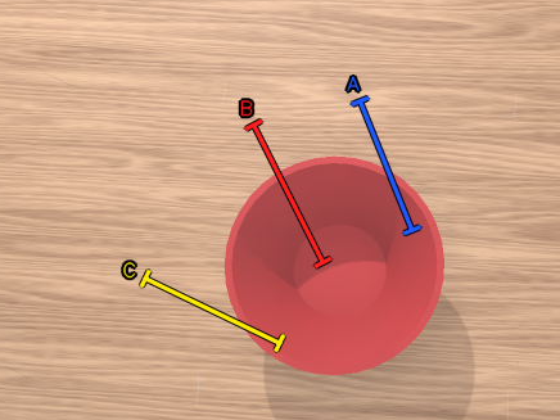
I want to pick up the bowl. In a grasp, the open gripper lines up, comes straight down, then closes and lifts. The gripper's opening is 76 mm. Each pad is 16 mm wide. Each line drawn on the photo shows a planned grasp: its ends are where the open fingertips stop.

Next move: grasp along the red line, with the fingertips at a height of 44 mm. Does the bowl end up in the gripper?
No.
